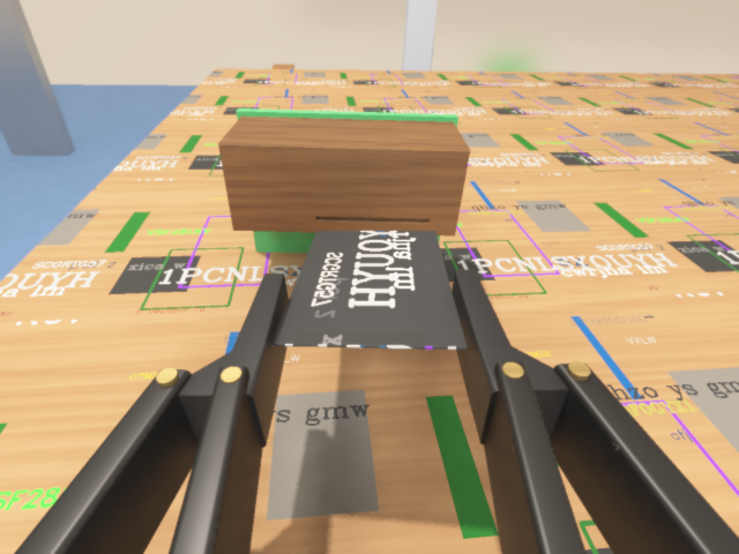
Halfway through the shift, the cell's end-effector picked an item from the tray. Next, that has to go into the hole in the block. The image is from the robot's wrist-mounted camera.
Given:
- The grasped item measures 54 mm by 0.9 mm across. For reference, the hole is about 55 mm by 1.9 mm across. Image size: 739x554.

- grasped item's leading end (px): (375, 231)
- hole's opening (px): (372, 220)
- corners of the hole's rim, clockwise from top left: (317, 217), (428, 219), (427, 223), (317, 220)
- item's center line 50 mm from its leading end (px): (371, 283)
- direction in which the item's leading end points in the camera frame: [0.06, -0.45, 0.89]
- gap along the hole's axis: 13.7 mm
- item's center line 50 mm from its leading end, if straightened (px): (379, 301)
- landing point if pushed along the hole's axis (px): (375, 217)

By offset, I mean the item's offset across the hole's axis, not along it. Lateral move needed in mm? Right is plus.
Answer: -1.2 mm

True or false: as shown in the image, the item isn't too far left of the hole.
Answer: True

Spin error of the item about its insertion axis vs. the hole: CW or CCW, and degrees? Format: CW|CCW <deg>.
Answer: CCW 3.1

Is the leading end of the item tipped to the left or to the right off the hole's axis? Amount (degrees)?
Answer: right, 2.7 degrees

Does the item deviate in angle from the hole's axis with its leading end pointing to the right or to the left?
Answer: right

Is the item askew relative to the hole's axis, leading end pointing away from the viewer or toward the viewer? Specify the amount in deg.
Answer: away, 8.6 degrees

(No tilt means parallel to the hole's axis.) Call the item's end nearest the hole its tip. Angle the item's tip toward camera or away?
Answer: toward

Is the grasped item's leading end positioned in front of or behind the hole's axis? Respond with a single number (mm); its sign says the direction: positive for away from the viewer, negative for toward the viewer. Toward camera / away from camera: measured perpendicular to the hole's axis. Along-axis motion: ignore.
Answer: -1.6
